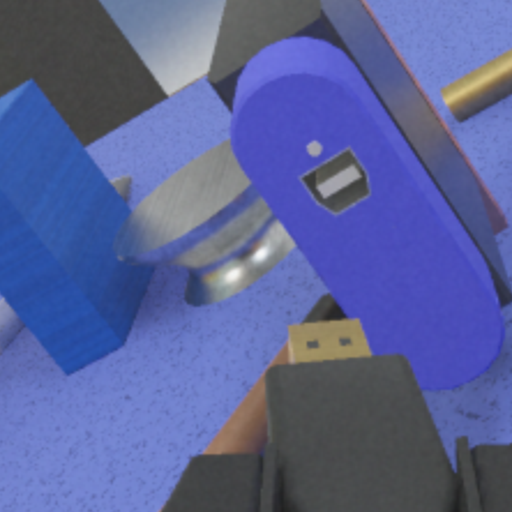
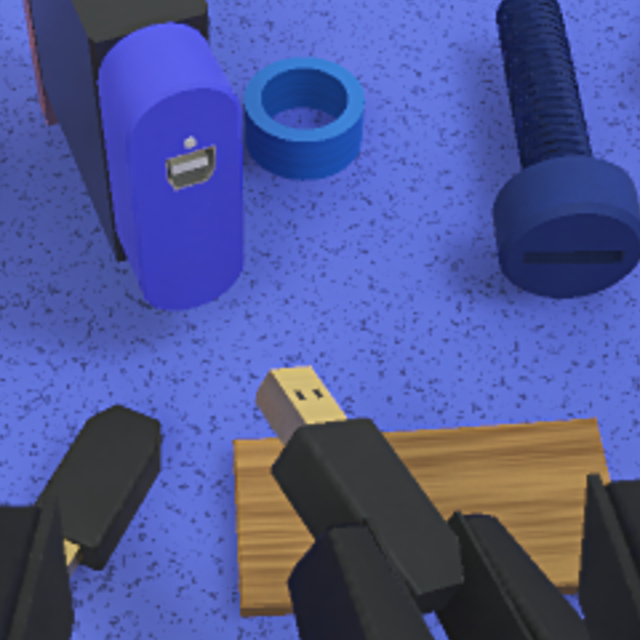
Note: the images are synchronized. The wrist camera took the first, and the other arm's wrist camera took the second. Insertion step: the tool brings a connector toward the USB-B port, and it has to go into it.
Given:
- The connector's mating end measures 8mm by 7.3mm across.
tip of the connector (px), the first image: (324, 350)
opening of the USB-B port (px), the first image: (338, 183)
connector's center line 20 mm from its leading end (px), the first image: (349, 442)
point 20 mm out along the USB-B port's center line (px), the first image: (342, 242)
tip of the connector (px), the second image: (278, 383)
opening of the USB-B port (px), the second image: (191, 168)
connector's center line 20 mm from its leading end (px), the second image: (348, 484)
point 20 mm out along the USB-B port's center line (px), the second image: (233, 253)
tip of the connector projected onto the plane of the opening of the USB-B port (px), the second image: (175, 171)
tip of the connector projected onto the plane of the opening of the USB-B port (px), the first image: (319, 190)
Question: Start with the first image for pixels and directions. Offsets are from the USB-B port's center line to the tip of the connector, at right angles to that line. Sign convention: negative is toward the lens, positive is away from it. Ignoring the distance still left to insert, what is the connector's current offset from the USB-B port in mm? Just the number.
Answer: 0.9
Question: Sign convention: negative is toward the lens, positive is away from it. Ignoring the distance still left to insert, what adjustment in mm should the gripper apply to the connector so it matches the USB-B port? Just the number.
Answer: -0.9
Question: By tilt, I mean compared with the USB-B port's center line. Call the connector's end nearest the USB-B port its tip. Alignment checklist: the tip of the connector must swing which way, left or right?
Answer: right
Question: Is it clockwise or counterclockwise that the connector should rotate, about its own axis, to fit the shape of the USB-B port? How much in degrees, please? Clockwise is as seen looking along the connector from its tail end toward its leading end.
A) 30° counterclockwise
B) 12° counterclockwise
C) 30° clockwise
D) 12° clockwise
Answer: A
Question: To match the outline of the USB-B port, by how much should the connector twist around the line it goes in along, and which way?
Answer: Anticlockwise, 30°.
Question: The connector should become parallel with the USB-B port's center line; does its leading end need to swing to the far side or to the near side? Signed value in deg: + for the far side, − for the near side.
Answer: -4
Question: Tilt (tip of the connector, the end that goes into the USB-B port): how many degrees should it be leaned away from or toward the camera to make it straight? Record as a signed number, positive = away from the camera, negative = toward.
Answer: -4°
